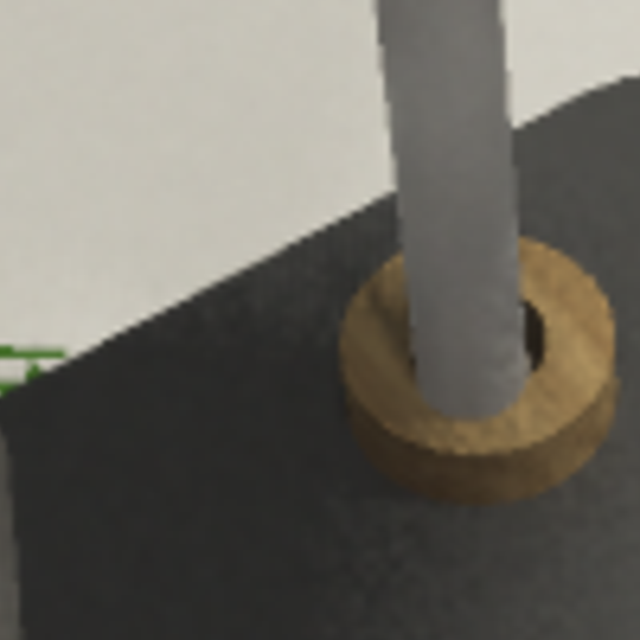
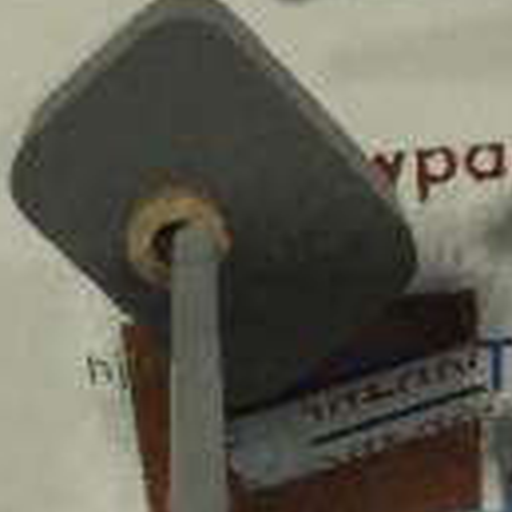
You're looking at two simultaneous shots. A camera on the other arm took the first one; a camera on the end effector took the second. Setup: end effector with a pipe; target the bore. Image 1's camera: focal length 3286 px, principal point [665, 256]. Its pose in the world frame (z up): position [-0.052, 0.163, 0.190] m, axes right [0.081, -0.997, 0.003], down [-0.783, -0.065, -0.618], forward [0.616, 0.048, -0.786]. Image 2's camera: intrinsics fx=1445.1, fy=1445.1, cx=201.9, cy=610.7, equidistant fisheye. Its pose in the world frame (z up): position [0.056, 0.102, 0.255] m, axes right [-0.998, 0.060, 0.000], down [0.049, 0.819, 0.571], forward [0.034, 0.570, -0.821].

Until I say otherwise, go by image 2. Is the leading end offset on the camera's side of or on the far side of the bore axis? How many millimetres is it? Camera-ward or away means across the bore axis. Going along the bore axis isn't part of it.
0.2 mm to the camera's side

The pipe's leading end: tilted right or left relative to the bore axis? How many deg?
1° left

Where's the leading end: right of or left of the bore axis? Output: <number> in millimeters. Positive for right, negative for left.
+2.7

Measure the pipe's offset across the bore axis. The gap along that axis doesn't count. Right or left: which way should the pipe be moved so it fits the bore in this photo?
left

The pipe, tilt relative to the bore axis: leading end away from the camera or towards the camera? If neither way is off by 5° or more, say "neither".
neither

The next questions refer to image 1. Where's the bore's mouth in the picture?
[477, 340]

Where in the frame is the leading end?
[472, 375]

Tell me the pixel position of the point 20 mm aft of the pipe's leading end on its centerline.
[453, 162]

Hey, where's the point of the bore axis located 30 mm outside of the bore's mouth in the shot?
[453, 1]

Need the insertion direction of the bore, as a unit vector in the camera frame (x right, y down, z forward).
[0.00, 0.62, 0.79]

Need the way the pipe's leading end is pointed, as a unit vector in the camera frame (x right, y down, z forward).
[0.01, 0.61, 0.79]

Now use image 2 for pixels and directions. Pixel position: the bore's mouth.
[177, 243]

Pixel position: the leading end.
[193, 243]

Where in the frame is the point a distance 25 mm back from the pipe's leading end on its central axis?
[194, 302]

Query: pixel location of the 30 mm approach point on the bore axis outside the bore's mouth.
[173, 315]

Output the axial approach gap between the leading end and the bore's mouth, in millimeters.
0.2

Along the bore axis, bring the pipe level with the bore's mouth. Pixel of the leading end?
[193, 243]

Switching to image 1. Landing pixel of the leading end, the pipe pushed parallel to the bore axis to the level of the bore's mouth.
[472, 376]
